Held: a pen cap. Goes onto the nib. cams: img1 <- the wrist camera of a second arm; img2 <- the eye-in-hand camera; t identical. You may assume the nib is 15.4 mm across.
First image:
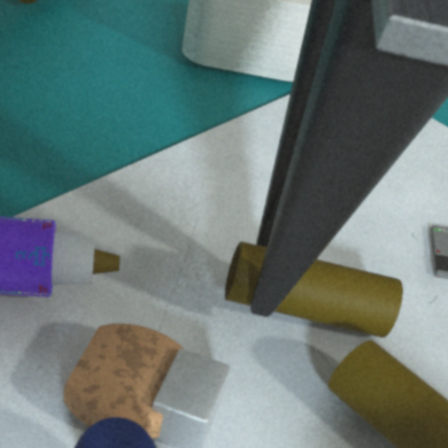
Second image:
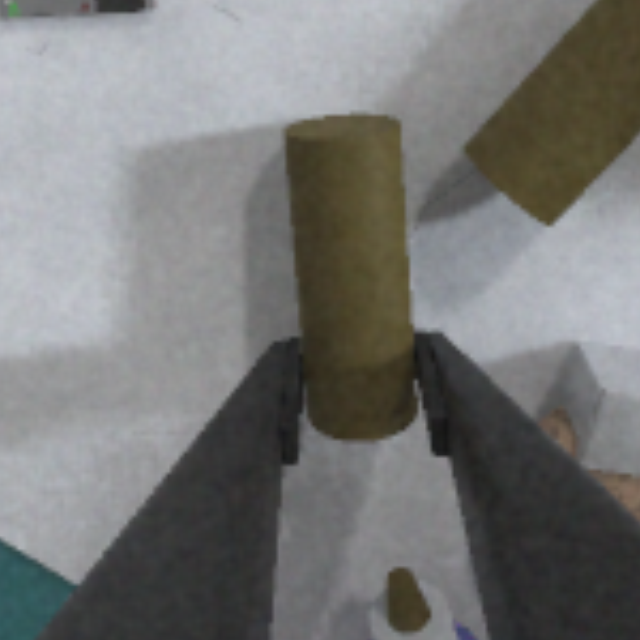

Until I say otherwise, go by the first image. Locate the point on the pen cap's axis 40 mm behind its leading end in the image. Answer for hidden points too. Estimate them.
(366, 302)

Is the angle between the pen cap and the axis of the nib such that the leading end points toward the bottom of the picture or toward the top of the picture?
Up

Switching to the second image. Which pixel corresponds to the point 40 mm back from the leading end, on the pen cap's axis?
(344, 169)

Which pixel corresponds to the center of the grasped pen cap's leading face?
(362, 412)

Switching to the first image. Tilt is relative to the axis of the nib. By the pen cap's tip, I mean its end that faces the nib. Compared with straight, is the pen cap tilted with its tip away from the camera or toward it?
It's tilted with its tip away from the camera.

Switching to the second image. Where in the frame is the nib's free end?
(400, 578)

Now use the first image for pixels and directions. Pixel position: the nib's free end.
(119, 263)

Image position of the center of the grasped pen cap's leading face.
(232, 270)

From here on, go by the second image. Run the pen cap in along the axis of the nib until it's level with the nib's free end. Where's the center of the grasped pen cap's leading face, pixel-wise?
(400, 578)

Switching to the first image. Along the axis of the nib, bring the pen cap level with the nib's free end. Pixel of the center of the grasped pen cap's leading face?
(119, 263)

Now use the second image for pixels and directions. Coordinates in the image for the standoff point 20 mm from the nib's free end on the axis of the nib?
(377, 480)

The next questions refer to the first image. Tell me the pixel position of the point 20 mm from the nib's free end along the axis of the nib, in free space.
(187, 267)

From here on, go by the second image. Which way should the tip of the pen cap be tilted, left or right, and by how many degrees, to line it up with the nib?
Right, 8 degrees

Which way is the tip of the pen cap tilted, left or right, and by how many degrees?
Left, 8 degrees
